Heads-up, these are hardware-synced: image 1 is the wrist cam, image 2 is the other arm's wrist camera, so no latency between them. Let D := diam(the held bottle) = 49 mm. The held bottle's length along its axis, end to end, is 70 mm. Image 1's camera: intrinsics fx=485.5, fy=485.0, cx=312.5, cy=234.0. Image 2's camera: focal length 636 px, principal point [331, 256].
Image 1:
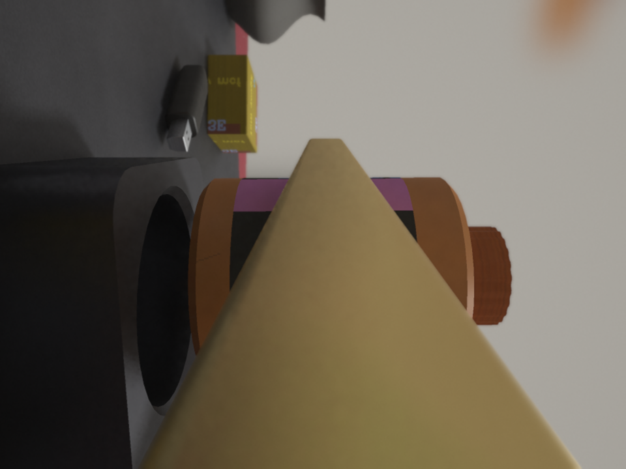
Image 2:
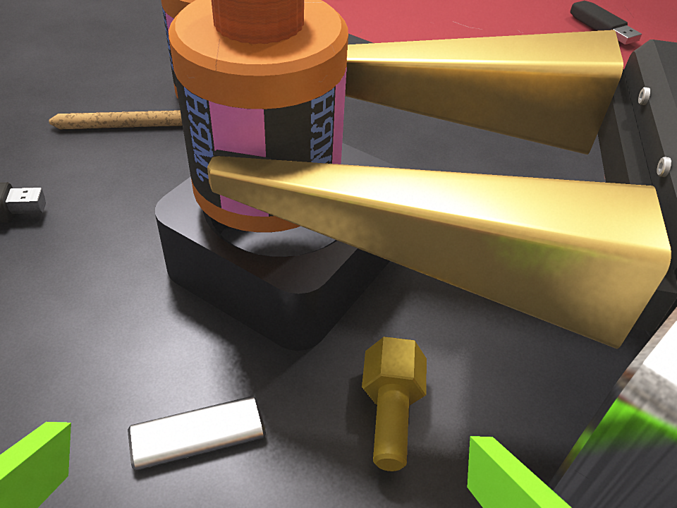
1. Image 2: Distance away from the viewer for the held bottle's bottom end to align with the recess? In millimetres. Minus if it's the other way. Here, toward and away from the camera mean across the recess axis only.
1.7
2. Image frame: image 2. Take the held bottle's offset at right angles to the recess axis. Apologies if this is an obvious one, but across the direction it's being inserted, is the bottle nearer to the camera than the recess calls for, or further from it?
nearer
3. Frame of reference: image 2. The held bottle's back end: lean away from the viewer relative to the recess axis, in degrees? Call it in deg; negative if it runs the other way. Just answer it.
0
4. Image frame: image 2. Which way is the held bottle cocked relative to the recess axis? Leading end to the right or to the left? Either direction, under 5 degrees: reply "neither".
neither
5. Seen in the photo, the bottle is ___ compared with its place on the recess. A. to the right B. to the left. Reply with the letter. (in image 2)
B
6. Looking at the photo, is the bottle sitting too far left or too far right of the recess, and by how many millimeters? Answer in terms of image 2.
Too far left, 4.9 mm
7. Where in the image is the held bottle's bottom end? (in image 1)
[210, 277]
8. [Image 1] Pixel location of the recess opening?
[177, 297]
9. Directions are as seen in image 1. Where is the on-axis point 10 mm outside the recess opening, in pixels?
[217, 297]
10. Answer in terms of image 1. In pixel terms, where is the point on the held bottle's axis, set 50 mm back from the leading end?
[411, 275]
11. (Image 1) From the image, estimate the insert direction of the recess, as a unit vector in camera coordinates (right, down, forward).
[-1.00, 0.00, 0.00]
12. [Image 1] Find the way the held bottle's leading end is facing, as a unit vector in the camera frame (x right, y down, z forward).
[-1.00, 0.01, -0.01]
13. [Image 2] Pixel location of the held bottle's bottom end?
[267, 186]
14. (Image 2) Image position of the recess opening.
[281, 200]
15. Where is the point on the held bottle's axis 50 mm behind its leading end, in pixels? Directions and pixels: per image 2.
[260, 49]
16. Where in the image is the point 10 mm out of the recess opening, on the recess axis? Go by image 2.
[281, 178]
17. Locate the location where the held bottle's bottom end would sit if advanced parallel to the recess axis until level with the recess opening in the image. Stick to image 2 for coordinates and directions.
[267, 203]
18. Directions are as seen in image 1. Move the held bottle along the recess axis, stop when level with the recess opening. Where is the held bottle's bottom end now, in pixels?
[179, 277]
